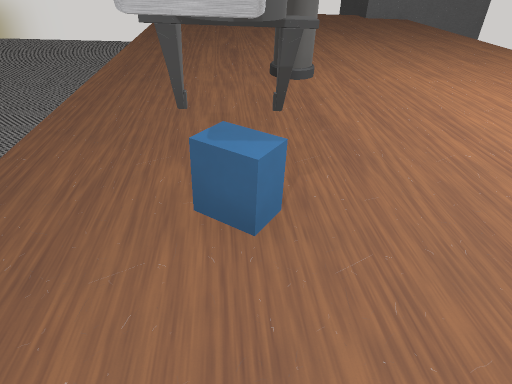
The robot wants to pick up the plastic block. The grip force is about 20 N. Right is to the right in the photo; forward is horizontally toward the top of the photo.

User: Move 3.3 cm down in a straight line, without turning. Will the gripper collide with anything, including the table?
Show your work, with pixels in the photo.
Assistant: Path of the gripper's tip: (230, 109) to (230, 145)
Height above the table: 8.2 cm to 4.9 cm
Nothing is in the way.
Answer: No.
